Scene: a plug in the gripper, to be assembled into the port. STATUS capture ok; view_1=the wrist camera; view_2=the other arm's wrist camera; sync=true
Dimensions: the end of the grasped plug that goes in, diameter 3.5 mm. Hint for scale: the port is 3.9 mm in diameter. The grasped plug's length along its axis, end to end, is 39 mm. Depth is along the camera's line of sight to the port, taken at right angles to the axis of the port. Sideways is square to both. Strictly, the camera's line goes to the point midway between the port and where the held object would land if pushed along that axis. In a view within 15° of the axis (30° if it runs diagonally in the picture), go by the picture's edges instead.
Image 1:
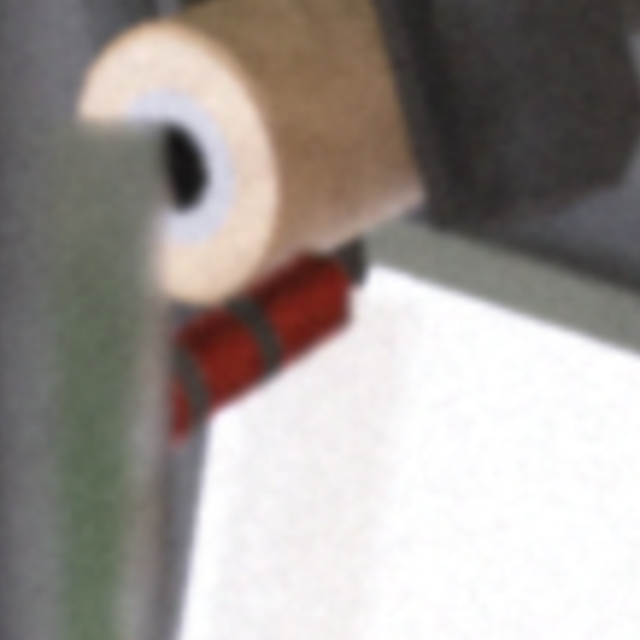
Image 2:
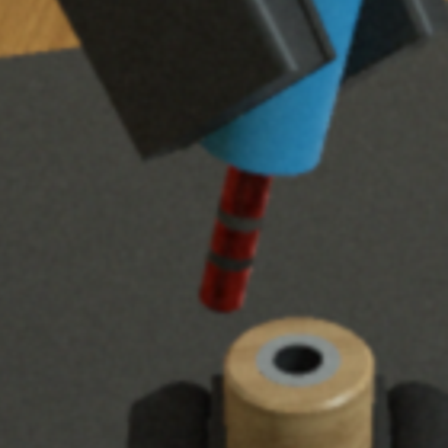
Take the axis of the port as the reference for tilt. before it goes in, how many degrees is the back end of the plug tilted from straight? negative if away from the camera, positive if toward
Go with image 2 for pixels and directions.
-5°
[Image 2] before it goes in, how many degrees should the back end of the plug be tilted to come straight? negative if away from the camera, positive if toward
+5°
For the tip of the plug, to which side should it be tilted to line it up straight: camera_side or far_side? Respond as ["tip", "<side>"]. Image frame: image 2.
["tip", "far_side"]
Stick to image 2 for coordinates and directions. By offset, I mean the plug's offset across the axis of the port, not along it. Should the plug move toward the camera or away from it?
toward
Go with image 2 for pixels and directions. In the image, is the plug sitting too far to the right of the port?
No
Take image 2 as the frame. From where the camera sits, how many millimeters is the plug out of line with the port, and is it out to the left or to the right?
5.9 mm, to the left
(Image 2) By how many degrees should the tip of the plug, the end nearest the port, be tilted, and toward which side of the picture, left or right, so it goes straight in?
14° to the right
